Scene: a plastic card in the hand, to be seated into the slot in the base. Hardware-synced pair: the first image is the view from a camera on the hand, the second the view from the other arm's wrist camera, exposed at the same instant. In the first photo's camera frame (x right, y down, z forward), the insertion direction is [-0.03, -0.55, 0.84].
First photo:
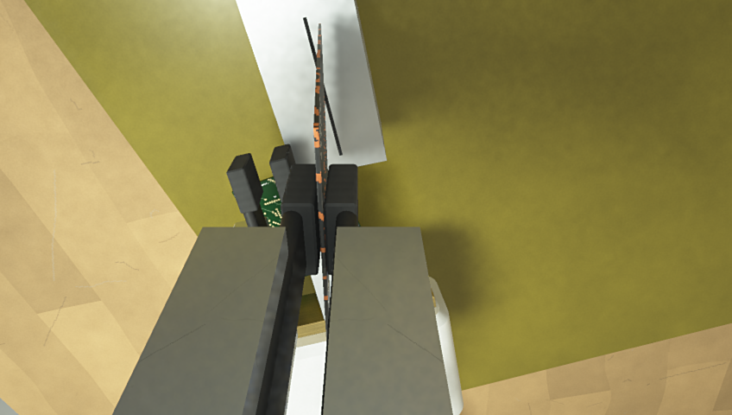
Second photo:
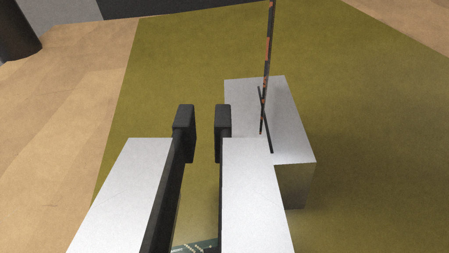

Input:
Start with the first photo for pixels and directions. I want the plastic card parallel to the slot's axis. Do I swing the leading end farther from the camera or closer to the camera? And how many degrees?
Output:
Closer, 1°

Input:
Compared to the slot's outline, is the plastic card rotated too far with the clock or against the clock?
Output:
with

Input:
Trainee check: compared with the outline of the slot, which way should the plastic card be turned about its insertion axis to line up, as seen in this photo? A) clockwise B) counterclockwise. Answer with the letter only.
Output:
B

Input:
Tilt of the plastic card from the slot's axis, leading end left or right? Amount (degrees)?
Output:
Left, 2°

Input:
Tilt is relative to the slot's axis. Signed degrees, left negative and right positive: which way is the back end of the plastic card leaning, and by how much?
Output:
+2°
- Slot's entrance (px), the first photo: (324, 92)
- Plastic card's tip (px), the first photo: (323, 103)
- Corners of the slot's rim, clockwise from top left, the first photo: (303, 20), (307, 19), (342, 153), (338, 153)
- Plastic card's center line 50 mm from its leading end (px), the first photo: (323, 169)
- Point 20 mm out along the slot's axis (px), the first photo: (321, 112)
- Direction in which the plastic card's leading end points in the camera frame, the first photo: [-0.07, -0.54, 0.84]
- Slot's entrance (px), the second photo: (264, 114)
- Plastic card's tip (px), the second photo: (265, 97)
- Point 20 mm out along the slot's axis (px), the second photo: (265, 82)
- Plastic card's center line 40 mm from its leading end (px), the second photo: (272, 13)
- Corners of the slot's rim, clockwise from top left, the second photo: (257, 87), (259, 86), (273, 151), (270, 152)
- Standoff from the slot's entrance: 11.3 mm
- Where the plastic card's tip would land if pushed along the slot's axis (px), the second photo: (264, 114)
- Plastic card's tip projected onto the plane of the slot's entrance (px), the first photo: (324, 92)
